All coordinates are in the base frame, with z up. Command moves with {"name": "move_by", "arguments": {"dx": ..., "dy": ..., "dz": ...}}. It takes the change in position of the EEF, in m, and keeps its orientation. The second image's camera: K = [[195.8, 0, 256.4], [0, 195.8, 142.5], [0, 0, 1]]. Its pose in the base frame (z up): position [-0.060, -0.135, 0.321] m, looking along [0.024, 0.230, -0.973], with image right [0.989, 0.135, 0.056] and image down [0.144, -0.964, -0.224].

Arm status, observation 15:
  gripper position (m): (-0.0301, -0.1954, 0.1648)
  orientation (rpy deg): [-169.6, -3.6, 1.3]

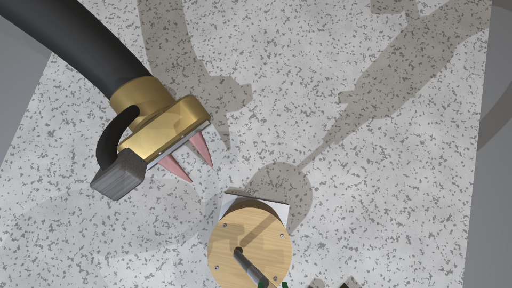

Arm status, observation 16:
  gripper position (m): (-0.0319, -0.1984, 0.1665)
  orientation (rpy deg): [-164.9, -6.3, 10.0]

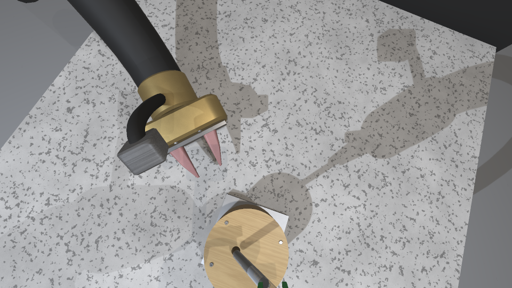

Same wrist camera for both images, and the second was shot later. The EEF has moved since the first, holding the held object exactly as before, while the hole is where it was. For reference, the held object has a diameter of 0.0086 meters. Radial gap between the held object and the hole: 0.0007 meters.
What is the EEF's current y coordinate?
-0.1984 m
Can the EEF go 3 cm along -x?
{"name": "move_by", "arguments": {"dx": -0.0300, "dy": 0.0000, "dz": 0.0000}}
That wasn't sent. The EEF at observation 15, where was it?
(-0.0301, -0.1954, 0.1648)
